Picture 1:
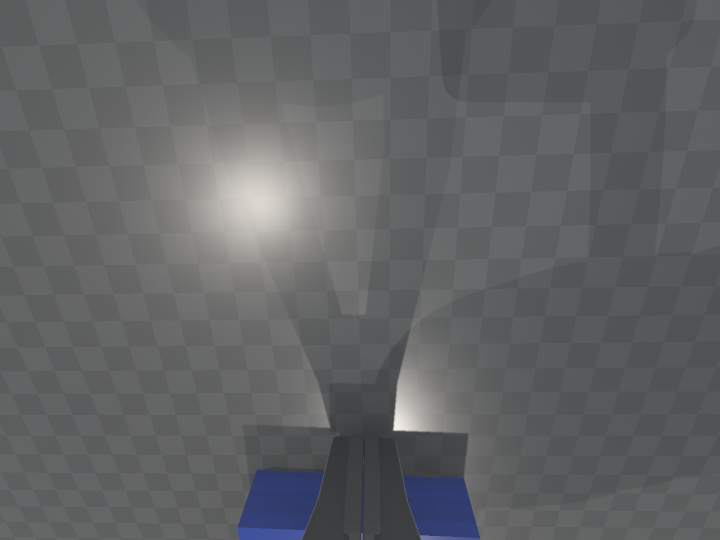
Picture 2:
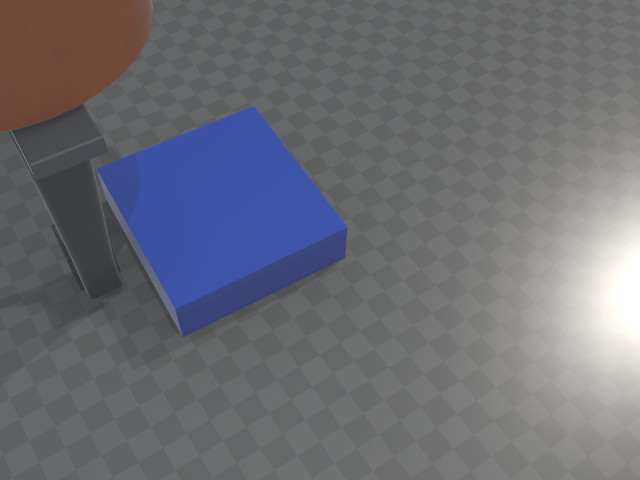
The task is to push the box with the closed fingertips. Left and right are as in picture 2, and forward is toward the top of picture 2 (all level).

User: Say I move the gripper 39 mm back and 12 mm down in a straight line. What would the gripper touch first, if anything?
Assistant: The table
